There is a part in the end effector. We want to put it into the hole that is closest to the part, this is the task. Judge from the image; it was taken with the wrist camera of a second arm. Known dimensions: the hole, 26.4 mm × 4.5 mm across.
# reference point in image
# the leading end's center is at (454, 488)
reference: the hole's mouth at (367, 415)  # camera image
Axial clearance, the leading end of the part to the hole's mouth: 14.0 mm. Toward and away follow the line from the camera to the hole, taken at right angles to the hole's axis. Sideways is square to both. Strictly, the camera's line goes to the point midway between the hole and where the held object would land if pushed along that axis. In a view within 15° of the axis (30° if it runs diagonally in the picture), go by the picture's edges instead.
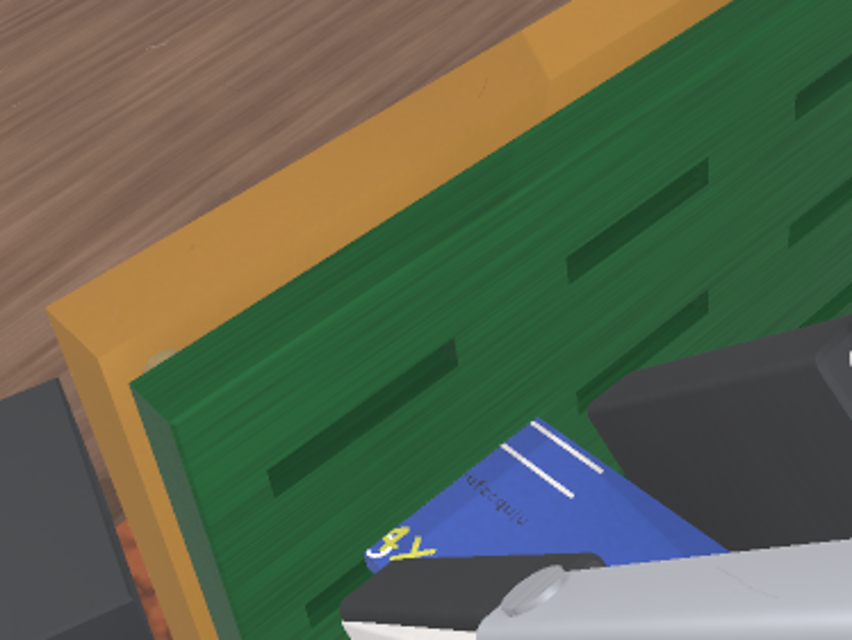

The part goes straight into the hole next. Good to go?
Yes. It's lined up and straight, so push it straight in.

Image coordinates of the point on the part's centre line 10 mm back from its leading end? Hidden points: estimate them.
(524, 544)

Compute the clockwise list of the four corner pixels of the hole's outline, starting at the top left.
(266, 470), (454, 337), (458, 365), (274, 499)

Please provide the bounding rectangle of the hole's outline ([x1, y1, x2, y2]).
[266, 337, 458, 499]

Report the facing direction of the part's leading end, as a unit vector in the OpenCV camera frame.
[-0.63, -0.37, 0.68]

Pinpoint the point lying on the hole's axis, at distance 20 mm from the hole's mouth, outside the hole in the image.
(495, 517)

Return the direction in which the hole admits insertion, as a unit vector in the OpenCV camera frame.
[-0.63, -0.37, 0.68]

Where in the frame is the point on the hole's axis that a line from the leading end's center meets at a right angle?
(454, 484)

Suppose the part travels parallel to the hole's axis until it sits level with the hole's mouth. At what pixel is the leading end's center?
(368, 418)
